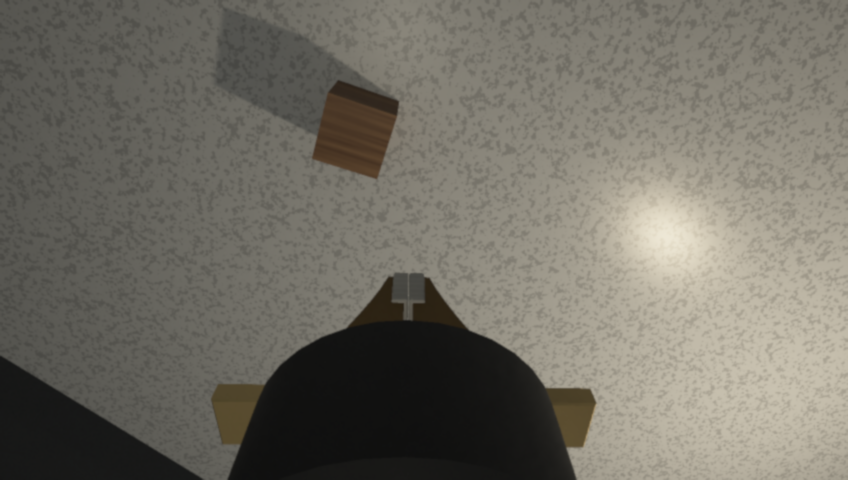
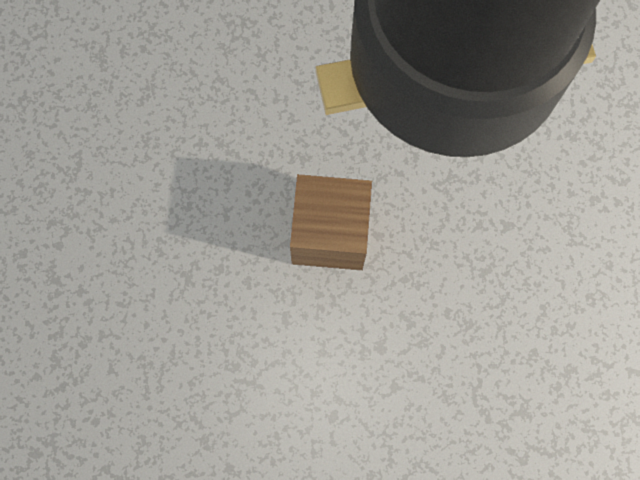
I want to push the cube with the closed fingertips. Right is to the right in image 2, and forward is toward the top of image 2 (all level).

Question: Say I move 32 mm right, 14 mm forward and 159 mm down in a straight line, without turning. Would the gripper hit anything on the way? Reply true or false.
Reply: false
